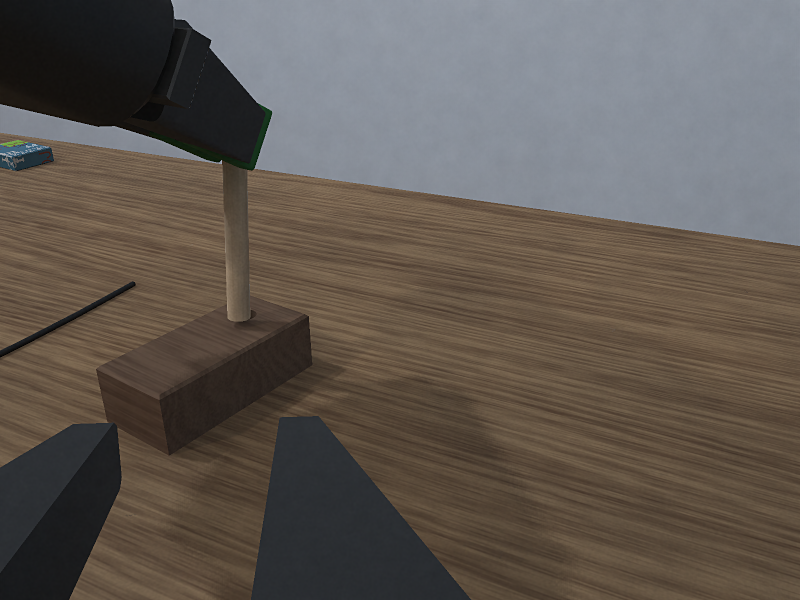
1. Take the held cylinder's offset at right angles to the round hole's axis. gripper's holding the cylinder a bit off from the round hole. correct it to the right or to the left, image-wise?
to the right
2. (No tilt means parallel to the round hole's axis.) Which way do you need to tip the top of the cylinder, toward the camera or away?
toward
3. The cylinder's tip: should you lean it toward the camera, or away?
away
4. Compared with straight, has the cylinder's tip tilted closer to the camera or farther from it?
Closer to the camera.
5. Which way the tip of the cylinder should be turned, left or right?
It should be turned to the right.
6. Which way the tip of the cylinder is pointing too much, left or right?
It points too much to the left.
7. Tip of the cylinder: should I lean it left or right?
Right.
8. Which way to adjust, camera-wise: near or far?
Far.
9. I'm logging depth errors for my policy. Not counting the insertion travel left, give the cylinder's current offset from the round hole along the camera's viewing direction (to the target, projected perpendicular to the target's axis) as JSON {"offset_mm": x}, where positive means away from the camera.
{"offset_mm": -6}
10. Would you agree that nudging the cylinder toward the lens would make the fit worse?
Yes
